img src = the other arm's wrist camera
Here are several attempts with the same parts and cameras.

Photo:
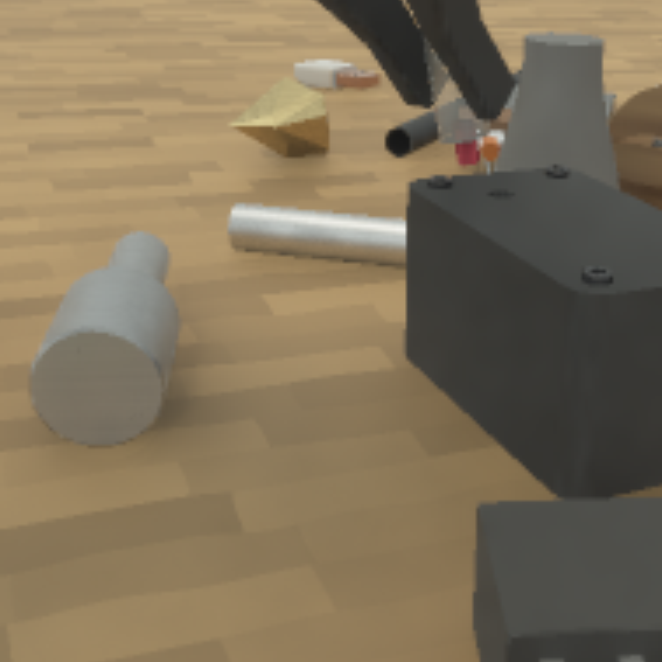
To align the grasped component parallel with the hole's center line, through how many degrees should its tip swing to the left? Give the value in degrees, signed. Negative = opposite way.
+11

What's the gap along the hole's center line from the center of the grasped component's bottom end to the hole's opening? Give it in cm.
0.10 cm

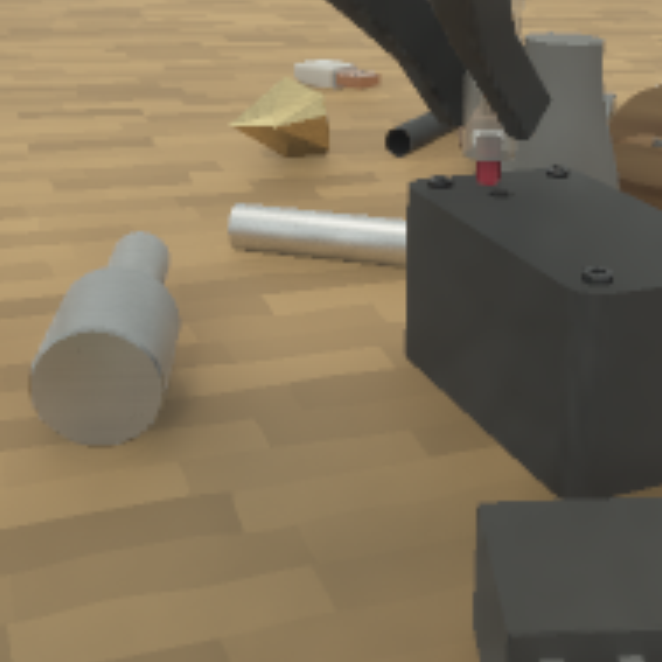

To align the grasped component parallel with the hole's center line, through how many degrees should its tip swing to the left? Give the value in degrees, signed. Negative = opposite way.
0

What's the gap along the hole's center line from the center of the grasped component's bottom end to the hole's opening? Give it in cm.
0.13 cm

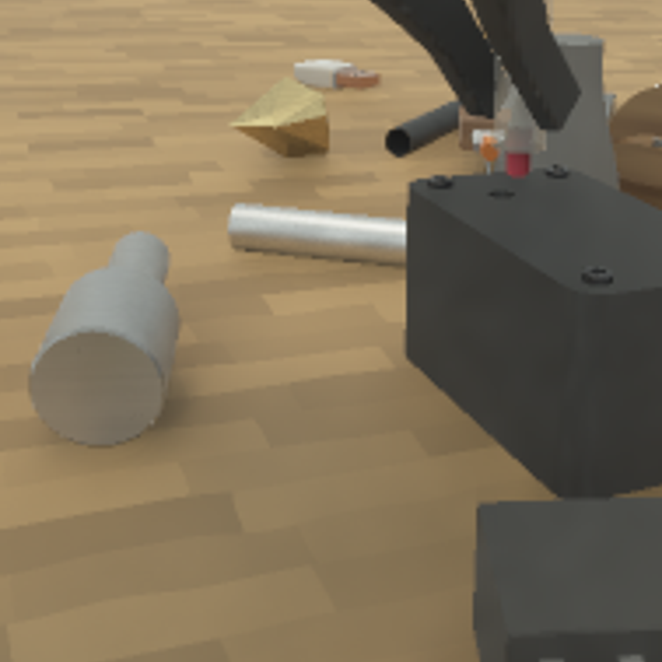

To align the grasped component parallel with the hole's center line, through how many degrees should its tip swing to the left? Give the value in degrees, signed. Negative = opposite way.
0

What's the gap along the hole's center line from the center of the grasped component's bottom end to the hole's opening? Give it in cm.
0.25 cm

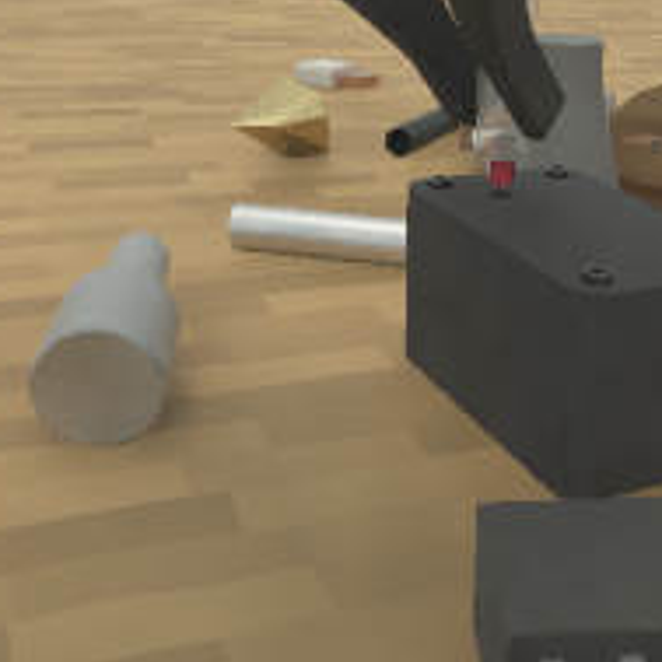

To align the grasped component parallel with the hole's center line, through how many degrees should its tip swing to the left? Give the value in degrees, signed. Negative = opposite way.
0

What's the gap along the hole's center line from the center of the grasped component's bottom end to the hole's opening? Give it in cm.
0.21 cm

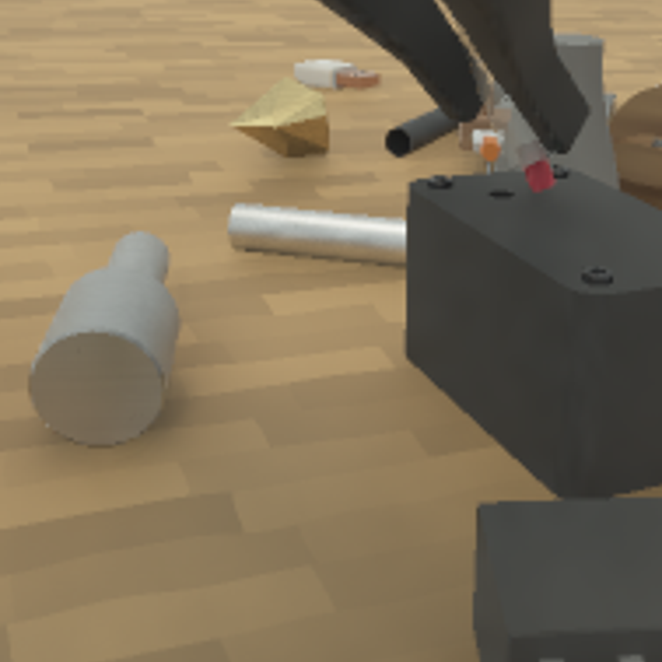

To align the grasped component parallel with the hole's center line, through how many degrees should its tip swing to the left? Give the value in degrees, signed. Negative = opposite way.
+23

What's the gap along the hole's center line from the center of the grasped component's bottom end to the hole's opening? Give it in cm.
0.31 cm

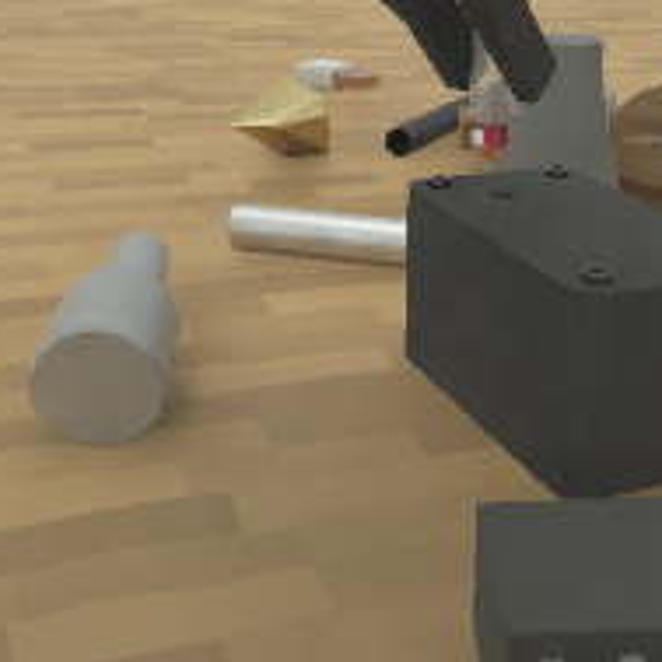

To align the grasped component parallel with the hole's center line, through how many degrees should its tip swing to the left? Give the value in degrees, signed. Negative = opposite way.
0

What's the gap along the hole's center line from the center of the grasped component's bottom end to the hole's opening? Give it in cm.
0.63 cm

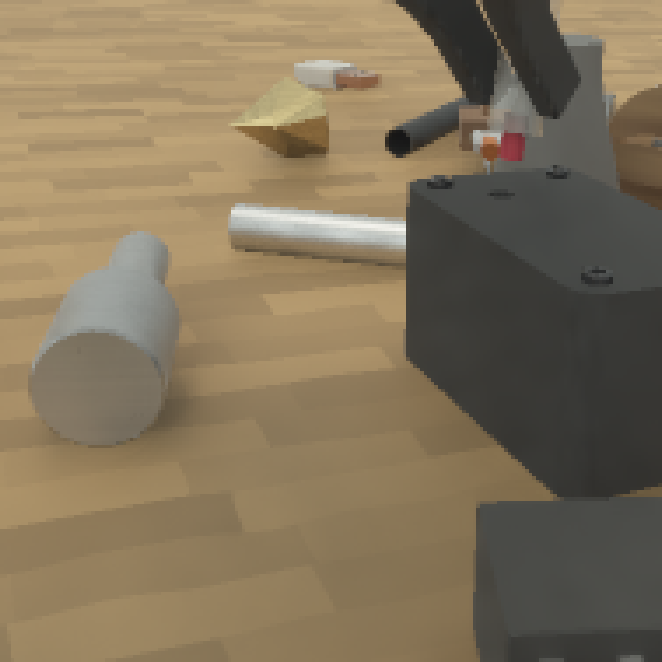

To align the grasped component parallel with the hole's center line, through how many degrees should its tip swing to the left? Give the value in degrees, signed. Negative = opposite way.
-6

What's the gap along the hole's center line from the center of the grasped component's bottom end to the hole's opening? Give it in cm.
0.56 cm

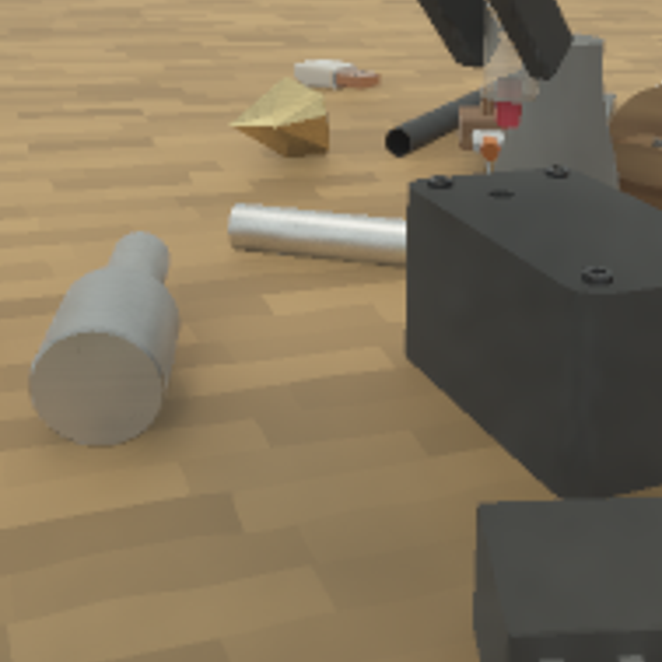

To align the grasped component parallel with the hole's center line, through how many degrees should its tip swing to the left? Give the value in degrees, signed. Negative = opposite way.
0

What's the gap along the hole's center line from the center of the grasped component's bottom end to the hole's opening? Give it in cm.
1.17 cm
